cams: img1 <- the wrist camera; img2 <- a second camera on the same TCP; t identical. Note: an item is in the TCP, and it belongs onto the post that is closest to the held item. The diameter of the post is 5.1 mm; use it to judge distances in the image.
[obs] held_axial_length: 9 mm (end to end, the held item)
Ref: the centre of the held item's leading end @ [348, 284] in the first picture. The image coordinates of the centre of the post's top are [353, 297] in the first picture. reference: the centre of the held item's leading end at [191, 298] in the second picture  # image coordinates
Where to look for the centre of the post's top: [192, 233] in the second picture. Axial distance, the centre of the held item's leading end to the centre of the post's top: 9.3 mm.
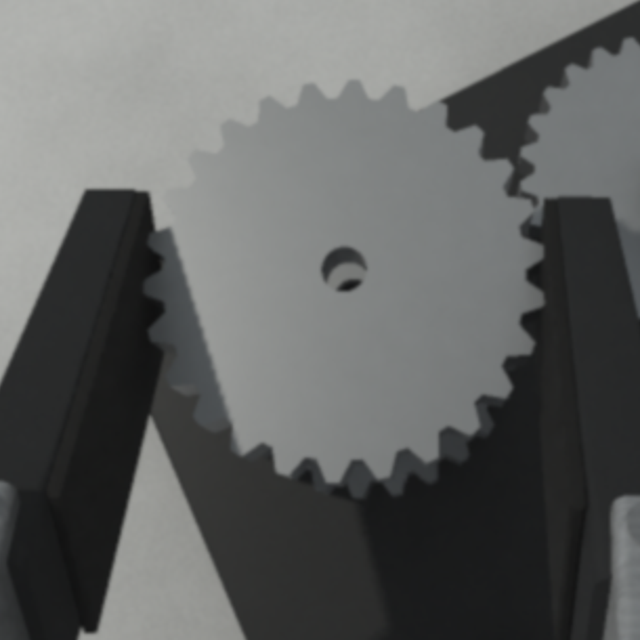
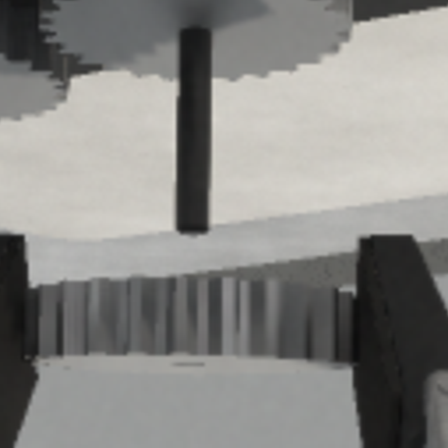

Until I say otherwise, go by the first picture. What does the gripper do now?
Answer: It's lined up and straight, so guide it straight on.
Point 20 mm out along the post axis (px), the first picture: [342, 265]
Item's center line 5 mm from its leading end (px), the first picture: [346, 276]
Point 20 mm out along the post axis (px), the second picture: [191, 375]
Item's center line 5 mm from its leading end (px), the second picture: [190, 334]
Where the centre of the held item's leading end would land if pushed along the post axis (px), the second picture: [192, 233]
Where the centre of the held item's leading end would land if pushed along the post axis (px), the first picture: [353, 297]
